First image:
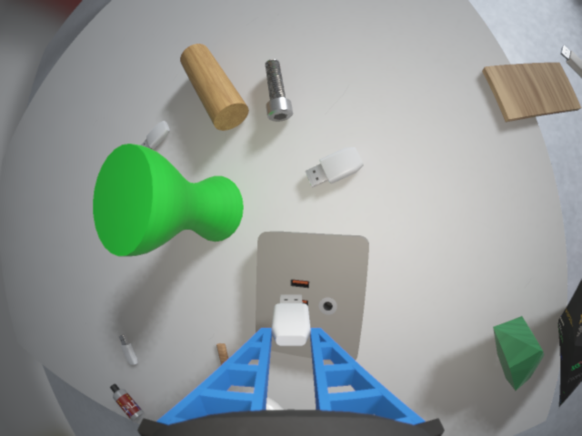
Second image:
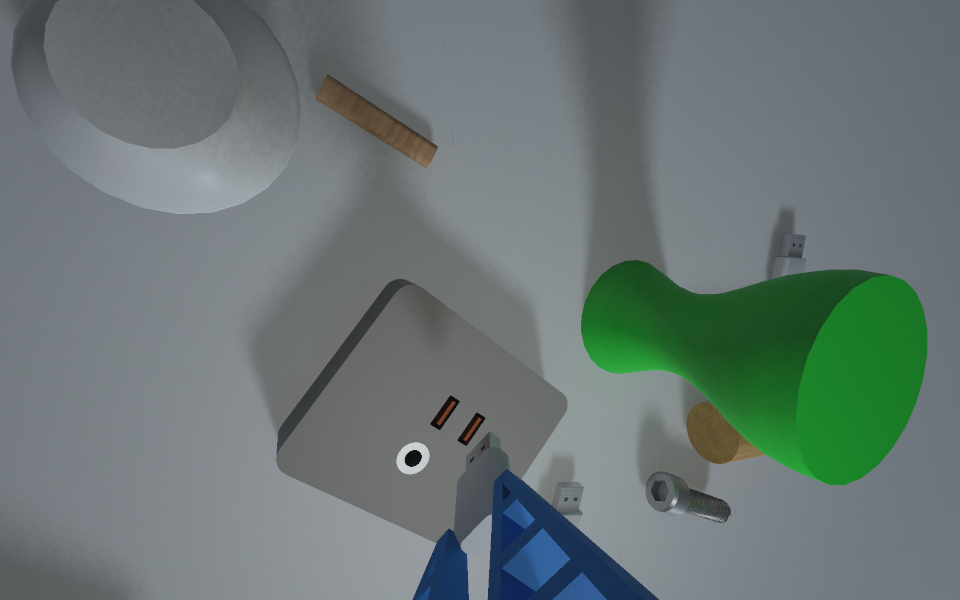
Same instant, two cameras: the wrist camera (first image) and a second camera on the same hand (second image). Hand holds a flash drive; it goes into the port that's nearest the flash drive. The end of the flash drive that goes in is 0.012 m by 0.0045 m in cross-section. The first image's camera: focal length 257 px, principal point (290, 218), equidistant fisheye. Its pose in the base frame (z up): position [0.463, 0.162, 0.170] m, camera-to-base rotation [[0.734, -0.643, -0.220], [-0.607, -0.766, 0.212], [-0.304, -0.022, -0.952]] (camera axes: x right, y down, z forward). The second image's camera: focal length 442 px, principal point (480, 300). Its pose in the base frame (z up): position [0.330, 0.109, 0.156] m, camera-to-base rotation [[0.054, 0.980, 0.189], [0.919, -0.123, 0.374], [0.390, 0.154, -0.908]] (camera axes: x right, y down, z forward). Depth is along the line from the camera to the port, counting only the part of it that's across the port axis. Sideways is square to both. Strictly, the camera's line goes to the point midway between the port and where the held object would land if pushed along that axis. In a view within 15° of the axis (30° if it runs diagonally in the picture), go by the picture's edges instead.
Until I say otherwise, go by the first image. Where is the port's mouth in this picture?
(299, 283)
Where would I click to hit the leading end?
(291, 297)
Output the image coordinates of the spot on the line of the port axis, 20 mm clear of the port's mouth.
(290, 291)
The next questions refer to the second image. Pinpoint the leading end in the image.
(483, 447)
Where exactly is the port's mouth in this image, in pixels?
(471, 429)
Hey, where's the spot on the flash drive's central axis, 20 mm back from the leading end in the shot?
(483, 488)
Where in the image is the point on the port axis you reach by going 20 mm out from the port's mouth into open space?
(494, 455)
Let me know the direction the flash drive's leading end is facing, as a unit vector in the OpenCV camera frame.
[0.00, -0.24, 0.97]
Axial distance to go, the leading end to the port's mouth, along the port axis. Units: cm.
1.82 cm
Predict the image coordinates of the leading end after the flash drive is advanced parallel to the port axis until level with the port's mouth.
(462, 424)
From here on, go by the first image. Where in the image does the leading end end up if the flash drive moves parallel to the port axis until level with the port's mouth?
(299, 290)
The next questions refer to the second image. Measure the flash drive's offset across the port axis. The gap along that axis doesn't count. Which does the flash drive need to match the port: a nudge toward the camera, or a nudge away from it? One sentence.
It needs a nudge away from the camera.
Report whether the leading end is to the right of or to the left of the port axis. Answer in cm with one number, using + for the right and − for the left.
-0.12
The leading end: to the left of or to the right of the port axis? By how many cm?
0.12 cm left
